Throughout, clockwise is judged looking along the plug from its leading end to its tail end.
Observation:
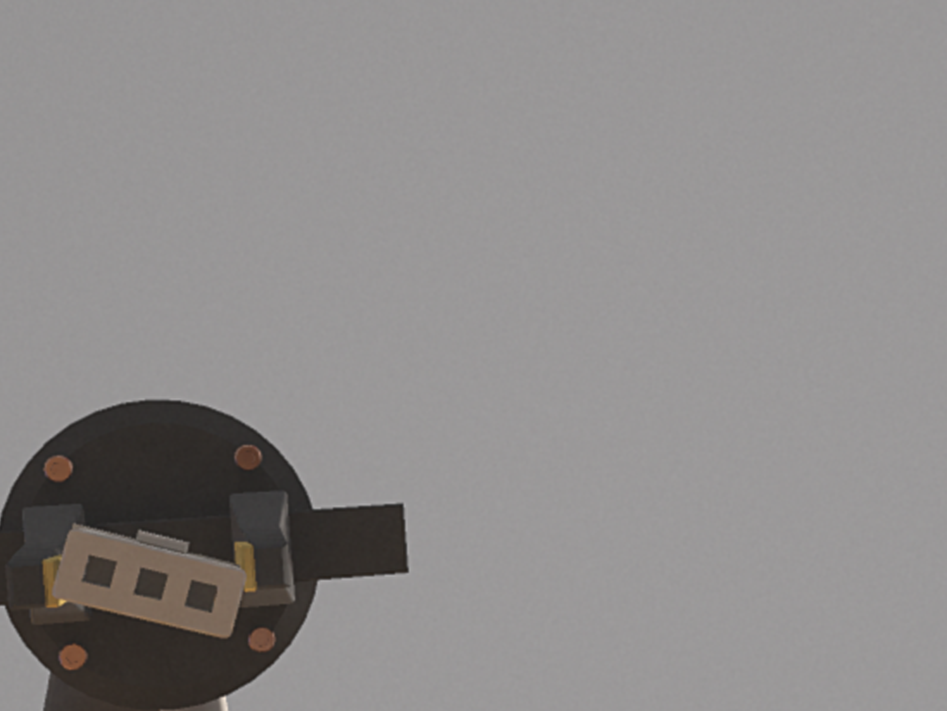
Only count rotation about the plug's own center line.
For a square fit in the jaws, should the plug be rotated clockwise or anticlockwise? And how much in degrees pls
anticlockwise, 18.9°
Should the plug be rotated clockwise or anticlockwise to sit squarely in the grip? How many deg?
anticlockwise, 18.9°
